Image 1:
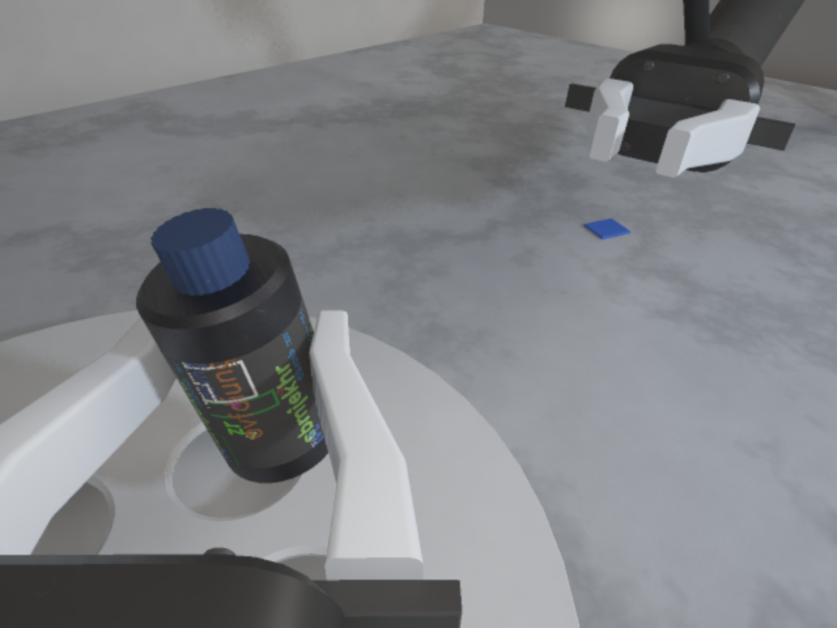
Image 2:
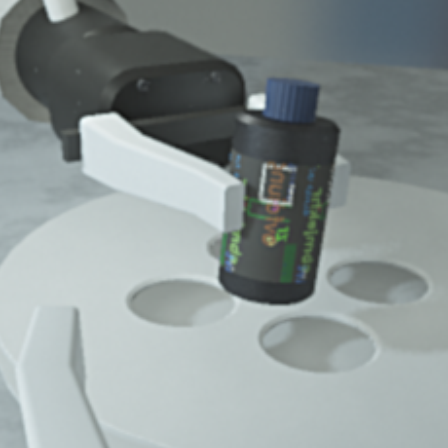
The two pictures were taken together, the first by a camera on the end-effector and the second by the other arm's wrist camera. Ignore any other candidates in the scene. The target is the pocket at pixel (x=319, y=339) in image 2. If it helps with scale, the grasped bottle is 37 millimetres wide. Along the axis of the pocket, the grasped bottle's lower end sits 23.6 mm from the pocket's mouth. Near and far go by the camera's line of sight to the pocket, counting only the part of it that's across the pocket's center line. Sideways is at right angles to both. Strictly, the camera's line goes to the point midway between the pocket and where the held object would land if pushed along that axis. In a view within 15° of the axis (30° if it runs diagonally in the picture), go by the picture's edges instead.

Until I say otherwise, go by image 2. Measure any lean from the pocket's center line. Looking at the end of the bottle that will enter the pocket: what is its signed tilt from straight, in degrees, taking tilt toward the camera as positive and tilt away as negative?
7°

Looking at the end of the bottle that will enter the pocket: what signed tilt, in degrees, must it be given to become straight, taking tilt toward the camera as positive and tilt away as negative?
-7°

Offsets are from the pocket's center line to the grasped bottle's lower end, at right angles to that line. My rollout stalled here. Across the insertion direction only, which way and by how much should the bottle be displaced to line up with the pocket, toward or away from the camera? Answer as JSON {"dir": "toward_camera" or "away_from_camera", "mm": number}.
{"dir": "away_from_camera", "mm": 5.4}

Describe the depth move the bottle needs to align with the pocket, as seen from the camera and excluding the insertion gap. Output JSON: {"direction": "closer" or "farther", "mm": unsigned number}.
{"direction": "farther", "mm": 5.4}

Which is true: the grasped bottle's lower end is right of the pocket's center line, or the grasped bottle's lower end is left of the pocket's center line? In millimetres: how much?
left, 22.0 mm

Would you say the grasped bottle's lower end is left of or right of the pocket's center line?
left

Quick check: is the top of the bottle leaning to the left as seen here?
No.

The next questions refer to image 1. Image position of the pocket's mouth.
(238, 458)

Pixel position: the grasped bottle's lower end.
(284, 435)

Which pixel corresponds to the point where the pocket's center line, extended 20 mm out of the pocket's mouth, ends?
(227, 420)

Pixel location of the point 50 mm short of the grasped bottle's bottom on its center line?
(231, 316)

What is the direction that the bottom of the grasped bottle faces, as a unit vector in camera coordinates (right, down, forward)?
[0.11, 0.75, 0.65]

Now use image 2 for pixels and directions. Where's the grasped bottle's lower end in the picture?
(265, 289)

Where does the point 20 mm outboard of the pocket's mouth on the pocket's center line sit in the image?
(323, 294)

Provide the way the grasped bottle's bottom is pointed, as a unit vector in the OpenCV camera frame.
[-0.12, 0.92, 0.36]

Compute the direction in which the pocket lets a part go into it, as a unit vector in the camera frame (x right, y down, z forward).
[-0.03, 0.88, 0.48]

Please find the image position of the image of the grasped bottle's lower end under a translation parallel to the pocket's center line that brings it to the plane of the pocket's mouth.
(263, 343)

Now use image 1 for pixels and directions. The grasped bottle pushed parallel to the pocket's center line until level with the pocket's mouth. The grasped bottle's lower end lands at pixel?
(293, 480)
